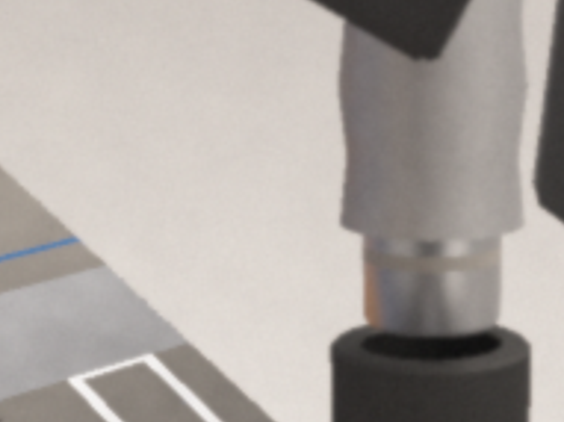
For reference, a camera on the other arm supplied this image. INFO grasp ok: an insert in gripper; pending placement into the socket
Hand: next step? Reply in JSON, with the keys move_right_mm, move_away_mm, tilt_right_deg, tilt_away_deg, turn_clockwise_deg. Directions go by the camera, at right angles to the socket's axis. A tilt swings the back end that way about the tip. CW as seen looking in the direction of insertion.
{"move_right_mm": -0.1, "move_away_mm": 0.0, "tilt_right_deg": 0, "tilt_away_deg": 0, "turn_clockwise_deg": 0}
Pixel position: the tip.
(431, 320)
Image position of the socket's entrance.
(430, 341)
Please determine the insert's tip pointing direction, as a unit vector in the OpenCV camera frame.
[0.00, 0.94, 0.33]
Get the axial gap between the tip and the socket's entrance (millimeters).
2
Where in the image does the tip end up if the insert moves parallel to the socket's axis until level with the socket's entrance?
(431, 341)
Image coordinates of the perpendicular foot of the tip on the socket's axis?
(430, 319)
